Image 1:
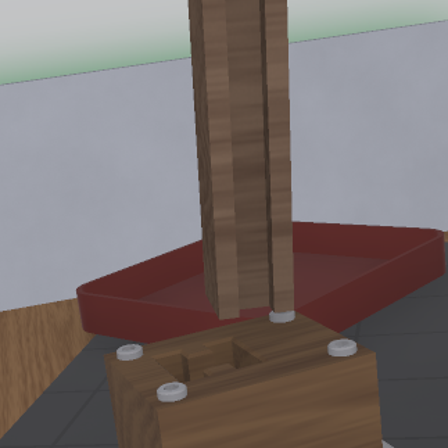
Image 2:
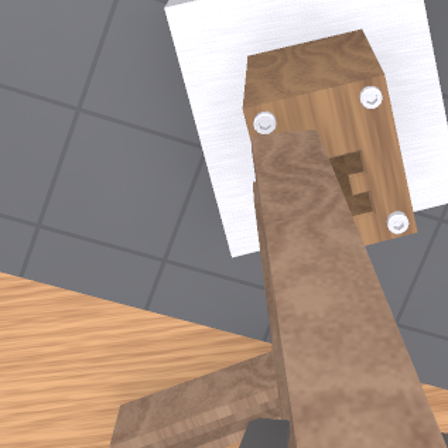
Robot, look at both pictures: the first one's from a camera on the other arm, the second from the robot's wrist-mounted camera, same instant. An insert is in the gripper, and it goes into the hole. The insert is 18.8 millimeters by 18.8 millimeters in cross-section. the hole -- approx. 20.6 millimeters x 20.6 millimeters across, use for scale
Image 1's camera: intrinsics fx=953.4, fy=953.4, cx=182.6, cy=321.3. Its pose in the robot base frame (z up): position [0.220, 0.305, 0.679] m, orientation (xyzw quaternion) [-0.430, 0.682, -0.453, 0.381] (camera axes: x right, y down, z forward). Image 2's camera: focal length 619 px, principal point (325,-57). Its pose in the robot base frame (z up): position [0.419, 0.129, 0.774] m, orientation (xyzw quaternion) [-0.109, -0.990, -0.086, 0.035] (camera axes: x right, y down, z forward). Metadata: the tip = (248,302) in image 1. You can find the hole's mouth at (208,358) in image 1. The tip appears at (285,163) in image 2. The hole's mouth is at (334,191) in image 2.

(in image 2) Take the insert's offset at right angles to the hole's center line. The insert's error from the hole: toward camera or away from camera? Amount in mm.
Toward camera, 15.4 mm.

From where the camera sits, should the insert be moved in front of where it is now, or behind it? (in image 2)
behind

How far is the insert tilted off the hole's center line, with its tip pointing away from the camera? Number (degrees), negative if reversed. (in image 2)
+3

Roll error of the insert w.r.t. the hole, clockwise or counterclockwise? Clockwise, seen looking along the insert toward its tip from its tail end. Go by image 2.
Clockwise

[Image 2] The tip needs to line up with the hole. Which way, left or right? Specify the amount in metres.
0.0132 m right

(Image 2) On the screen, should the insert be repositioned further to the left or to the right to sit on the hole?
It should be repositioned further to the right.

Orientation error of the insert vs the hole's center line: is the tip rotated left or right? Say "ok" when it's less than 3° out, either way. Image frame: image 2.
Left

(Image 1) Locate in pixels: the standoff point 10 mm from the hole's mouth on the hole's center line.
(202,319)

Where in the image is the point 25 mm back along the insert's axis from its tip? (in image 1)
(244,206)

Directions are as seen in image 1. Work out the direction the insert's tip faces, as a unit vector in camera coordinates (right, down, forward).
[0.06, 0.92, 0.38]

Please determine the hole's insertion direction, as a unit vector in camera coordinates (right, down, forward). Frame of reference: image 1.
[0.13, 0.95, 0.30]

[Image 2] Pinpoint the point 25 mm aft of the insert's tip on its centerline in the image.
(296,210)

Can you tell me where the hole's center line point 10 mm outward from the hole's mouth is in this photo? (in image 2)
(337,210)

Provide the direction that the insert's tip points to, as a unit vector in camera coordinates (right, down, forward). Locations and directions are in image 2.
[-0.18, -0.11, 0.98]

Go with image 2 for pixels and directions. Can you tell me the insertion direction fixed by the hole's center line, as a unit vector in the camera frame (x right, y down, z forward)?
[-0.09, -0.16, 0.98]

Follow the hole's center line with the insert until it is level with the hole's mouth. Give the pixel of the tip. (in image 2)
(284,150)

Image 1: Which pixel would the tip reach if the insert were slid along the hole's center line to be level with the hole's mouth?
(251,330)
